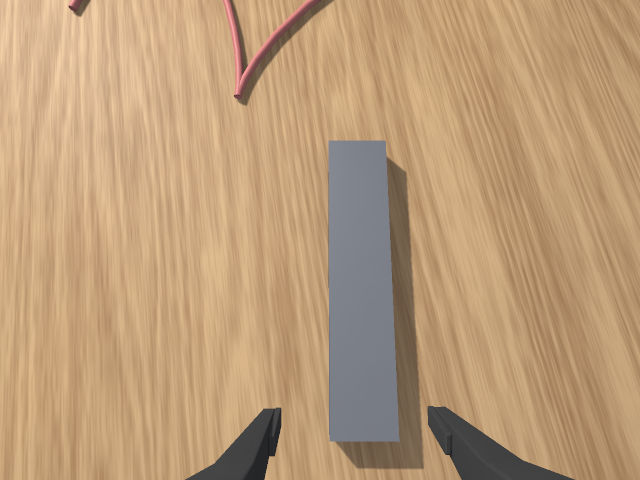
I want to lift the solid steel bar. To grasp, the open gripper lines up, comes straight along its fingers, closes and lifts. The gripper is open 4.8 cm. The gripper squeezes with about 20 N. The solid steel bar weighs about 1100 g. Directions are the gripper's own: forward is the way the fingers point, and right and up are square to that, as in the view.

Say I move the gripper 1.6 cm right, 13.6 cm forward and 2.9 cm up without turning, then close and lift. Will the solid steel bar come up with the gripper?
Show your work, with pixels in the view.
Open fingertips: (325, 282) and (395, 281)
Their height above the table: 0.5 cm
Way in: clear.
The fingers overlap it by 1.4 cm from their tips.
Width at the pads: 4.0 cm
Once gripped, the pads press on it head-on.
Weight: about 1100 g
Center of mass: (359, 278)
The pads can hold that.
Answer: Yes

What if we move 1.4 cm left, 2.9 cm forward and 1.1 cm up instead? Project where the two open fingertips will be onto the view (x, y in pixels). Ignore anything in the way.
(253, 357) and (372, 356)

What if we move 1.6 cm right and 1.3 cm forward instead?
(328, 399) and (461, 397)

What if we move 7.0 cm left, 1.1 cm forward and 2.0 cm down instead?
(90, 459) and (224, 458)

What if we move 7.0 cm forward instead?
(295, 353) and (389, 352)

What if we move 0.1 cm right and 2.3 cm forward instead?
(291, 388) and (414, 387)

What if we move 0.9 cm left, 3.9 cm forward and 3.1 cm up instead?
(268, 304) and (379, 302)

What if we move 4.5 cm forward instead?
(292, 369) and (399, 368)
